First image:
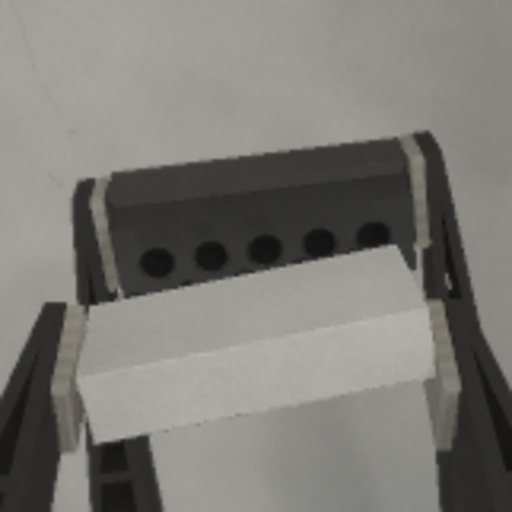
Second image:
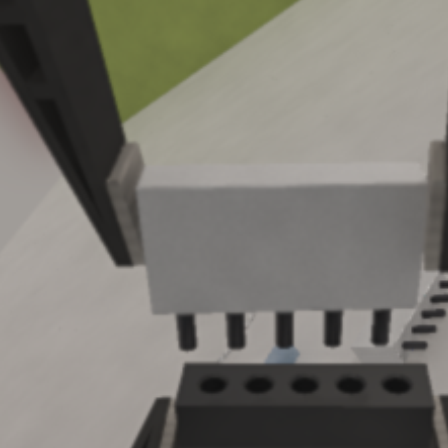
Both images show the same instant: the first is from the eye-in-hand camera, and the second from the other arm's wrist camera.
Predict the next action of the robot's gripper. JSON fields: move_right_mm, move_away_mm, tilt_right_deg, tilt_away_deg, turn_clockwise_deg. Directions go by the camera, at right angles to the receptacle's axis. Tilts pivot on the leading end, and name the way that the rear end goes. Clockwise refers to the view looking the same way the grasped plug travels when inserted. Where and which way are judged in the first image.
{"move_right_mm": 3.3, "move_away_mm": 0.0, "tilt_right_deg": -1, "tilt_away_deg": 3, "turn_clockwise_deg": 5}
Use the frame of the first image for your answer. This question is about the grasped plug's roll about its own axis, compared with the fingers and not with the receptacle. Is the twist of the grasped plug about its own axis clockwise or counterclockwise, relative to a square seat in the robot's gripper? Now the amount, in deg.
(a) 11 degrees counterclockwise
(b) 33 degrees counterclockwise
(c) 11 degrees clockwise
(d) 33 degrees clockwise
a
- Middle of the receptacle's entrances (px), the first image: [265, 251]
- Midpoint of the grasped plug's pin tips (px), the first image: [245, 279]
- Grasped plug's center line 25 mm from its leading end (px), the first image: [255, 360]
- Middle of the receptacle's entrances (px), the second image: [304, 383]
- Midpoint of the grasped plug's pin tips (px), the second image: [284, 343]
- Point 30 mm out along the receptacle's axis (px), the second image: [303, 228]
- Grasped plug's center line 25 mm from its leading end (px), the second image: [284, 203]
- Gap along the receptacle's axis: 9 mm
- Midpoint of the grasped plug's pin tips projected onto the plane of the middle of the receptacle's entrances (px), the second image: [285, 383]
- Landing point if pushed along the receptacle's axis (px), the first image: [243, 254]
